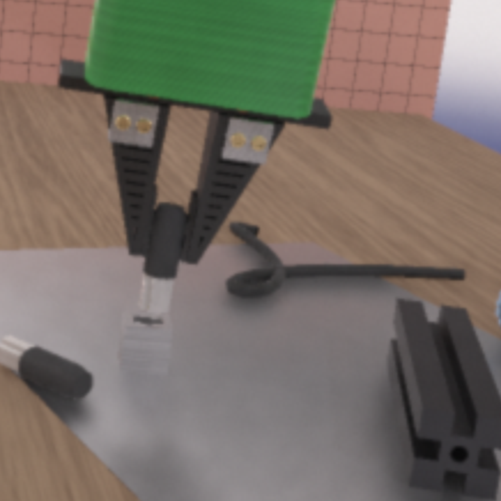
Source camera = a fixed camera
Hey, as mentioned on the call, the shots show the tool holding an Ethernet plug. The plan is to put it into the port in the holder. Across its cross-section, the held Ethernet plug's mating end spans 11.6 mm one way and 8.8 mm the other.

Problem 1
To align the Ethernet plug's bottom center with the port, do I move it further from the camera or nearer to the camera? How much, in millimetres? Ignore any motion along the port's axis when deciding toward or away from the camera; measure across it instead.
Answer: Hard to tell from this view: somewhere between 4.0 mm nearer and 8.0 mm further. A closer look or another angle would help.
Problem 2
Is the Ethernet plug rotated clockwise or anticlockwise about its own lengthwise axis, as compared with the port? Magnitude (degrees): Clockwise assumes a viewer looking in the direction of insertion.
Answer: Hard to tell from this view: probably between 12.0° clockwise and 26.0° anticlockwise. A closer look or another angle would help.
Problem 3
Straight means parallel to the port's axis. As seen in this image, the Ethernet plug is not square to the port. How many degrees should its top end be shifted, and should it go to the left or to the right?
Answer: 2.9 degrees, to the left
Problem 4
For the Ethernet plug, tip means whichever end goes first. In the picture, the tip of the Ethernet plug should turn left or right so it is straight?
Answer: right
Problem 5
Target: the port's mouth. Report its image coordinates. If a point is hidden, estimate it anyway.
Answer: (147, 320)
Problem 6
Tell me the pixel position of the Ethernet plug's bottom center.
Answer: (153, 308)
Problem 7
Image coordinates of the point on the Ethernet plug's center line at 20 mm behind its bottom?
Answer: (161, 262)
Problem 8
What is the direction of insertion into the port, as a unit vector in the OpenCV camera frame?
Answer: [-0.11, 0.97, 0.21]
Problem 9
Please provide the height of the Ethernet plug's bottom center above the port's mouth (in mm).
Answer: 6.1
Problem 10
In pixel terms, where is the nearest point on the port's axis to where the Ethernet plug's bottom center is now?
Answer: (149, 306)
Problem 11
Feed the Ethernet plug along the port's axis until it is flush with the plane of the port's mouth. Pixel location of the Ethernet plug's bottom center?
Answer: (151, 322)
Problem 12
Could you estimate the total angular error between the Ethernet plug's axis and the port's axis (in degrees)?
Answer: 2.9
